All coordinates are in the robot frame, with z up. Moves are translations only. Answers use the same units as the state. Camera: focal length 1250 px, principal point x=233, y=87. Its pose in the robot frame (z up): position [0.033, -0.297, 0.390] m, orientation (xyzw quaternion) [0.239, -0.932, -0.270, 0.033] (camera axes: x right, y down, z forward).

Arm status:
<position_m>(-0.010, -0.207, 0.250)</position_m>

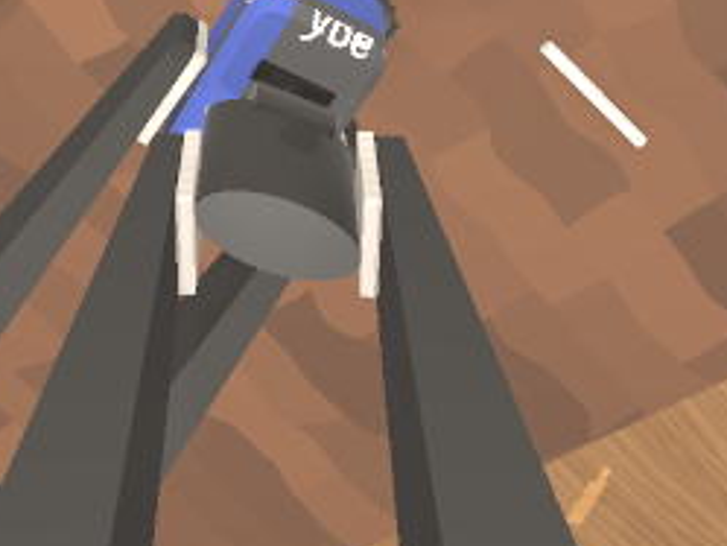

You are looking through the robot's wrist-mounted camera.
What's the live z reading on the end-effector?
0.250 m
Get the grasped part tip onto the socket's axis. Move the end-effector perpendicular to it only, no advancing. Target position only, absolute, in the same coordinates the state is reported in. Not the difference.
(-0.010, -0.207, 0.250)
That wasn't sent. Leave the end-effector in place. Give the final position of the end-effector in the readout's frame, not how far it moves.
(-0.010, -0.207, 0.250)
